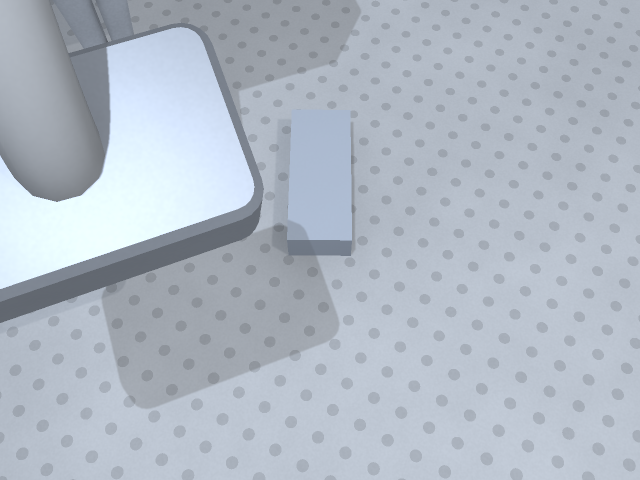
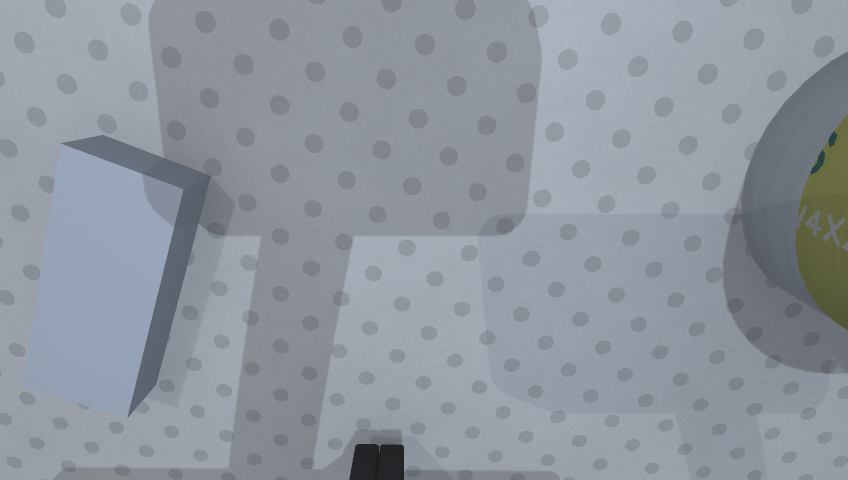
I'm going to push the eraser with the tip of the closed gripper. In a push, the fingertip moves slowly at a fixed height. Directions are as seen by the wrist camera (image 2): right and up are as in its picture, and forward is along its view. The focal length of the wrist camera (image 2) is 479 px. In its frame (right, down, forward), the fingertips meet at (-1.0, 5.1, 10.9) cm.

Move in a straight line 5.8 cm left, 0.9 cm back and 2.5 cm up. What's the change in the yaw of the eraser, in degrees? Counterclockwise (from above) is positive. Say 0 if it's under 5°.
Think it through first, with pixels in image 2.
The push goes from (380, 461) to (101, 360).
In image 2, it goes mostly left.
The center of mass is at (115, 282).
The push's line passes below the center of mass.
Pushing left, below the center of mass, turns it clockwise.
Answer: -27

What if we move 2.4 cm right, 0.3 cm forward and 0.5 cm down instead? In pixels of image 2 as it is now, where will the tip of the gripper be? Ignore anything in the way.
(485, 475)
